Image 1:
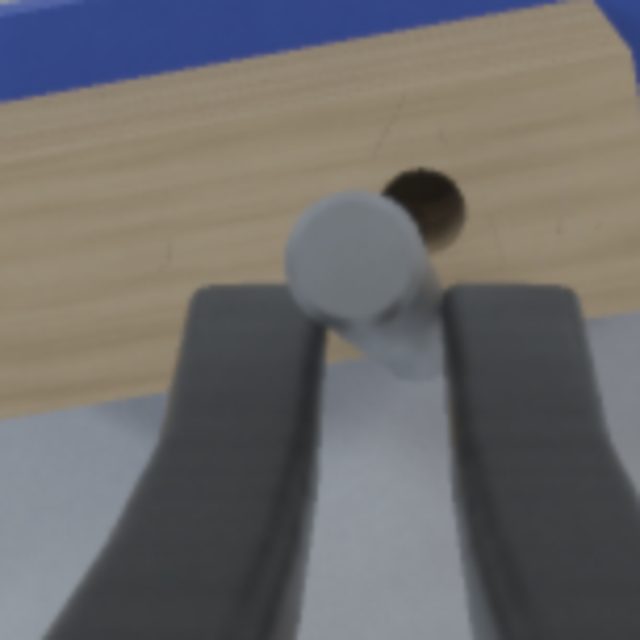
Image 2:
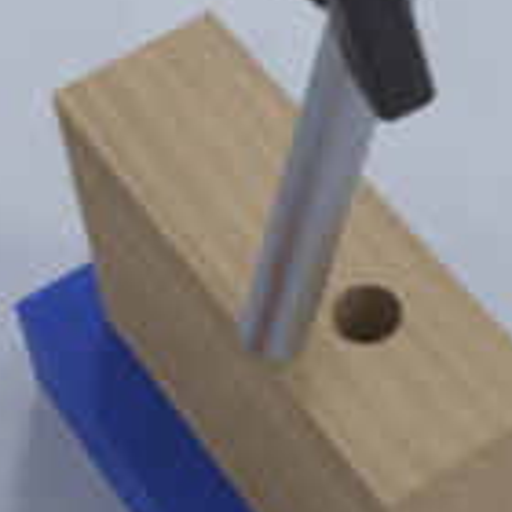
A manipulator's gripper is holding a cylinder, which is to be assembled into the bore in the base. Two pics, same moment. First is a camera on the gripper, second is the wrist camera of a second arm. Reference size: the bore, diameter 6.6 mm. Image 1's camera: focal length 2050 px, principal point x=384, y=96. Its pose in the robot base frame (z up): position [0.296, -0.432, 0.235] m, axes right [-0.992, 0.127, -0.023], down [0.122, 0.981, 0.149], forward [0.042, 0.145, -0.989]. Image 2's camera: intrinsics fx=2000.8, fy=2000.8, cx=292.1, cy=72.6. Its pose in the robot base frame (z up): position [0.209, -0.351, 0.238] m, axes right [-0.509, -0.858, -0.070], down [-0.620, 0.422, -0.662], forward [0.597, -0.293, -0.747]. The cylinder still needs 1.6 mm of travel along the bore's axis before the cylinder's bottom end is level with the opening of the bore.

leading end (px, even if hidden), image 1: x=417, y=338
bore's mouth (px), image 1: x=421, y=212
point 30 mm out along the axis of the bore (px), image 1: x=418, y=316
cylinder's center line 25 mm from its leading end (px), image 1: x=397, y=314
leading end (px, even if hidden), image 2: x=271, y=338
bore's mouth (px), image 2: x=366, y=314
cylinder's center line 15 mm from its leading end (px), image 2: x=308, y=217
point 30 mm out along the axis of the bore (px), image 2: x=350, y=98
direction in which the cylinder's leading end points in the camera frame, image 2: [-0.21, 0.76, 0.61]
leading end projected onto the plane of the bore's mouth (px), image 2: x=273, y=348
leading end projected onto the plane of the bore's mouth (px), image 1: x=417, y=332
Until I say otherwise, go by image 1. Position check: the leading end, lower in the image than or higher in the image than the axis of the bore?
lower
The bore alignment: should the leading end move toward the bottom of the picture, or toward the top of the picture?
up
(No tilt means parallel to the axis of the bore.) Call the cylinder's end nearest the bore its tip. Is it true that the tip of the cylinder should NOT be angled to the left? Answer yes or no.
no
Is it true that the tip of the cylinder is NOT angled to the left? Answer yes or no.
yes
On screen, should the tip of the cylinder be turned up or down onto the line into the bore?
up
